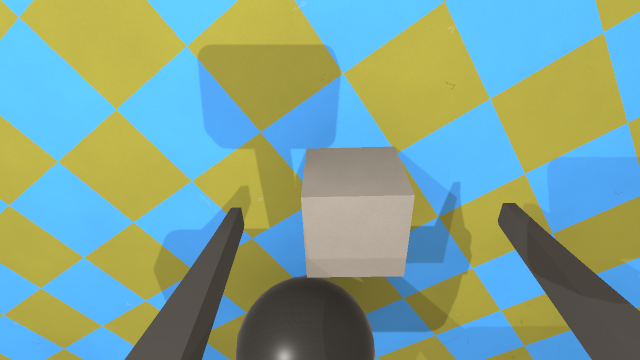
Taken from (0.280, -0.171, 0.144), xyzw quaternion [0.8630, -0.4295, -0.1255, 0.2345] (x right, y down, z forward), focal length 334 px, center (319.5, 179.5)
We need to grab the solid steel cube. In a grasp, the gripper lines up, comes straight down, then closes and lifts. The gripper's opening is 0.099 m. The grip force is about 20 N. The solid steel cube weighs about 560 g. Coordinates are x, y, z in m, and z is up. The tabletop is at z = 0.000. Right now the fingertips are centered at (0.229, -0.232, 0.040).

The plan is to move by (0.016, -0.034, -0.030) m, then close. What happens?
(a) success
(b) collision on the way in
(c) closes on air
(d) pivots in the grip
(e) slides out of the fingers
b

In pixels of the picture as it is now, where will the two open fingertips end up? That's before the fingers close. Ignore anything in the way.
(335, 191) and (546, 187)

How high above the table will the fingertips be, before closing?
0.009 m

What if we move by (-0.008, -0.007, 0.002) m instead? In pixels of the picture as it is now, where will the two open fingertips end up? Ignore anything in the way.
(246, 240) and (496, 237)

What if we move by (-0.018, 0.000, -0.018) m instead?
(231, 217) and (450, 213)

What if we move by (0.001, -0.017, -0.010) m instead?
(284, 218) and (517, 215)

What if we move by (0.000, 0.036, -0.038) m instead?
(191, 126) and (410, 121)

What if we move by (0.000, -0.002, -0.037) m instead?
(261, 171) and (467, 167)

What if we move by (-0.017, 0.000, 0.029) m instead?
(198, 301) and (496, 299)
